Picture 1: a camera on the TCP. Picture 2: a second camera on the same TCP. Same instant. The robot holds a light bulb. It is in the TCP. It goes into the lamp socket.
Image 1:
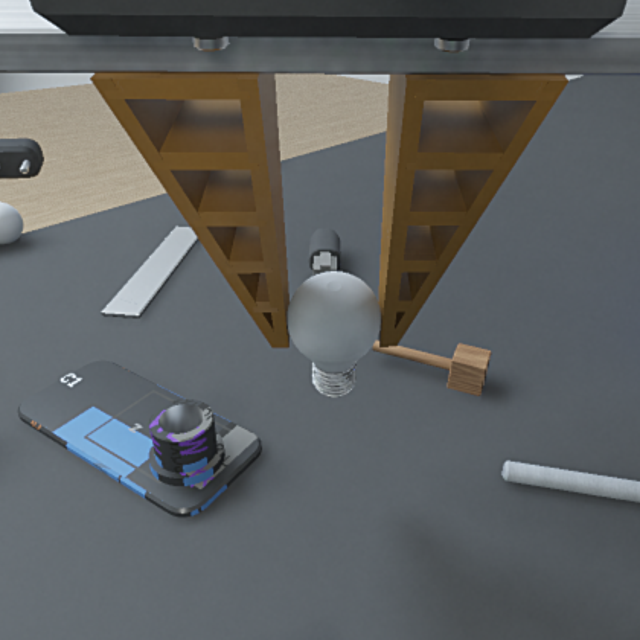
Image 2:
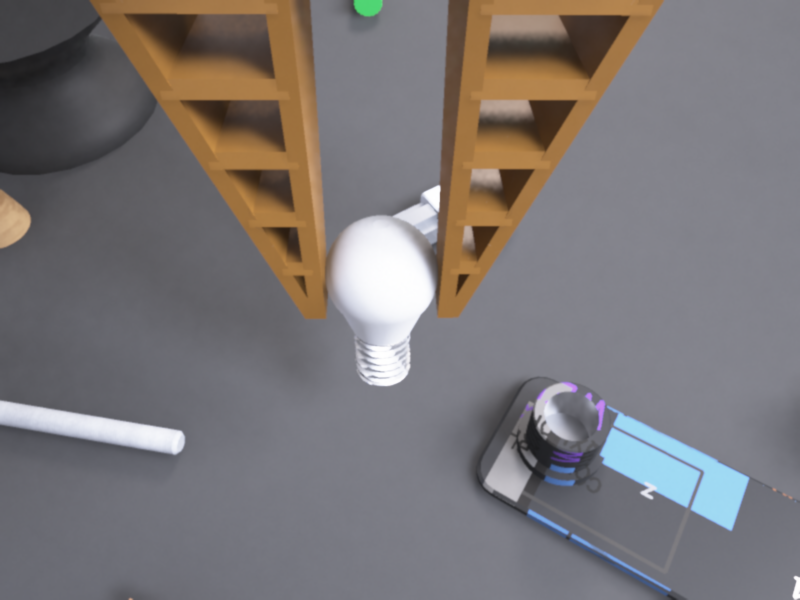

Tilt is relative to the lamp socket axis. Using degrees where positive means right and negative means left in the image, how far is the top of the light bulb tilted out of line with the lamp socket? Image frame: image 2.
-2°
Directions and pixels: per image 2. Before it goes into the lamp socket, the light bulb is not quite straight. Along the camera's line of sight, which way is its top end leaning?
Away from the camera
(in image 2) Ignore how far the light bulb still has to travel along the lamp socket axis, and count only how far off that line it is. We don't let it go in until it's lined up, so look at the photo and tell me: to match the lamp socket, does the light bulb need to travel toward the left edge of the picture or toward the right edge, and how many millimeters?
Toward the right edge, 44 mm
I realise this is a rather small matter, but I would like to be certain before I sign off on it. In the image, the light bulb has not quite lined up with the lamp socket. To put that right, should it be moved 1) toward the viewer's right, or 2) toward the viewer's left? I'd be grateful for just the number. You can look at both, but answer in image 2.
1
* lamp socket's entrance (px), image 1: (181, 418)
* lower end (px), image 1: (334, 380)
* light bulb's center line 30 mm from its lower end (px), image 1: (334, 306)
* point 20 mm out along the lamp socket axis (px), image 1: (172, 363)
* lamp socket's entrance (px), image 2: (572, 415)
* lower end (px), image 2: (382, 368)
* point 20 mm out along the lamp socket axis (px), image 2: (589, 374)
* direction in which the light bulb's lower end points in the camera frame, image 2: [-0.01, 0.79, 0.61]
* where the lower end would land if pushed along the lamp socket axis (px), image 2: (385, 406)
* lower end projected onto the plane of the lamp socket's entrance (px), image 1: (332, 429)
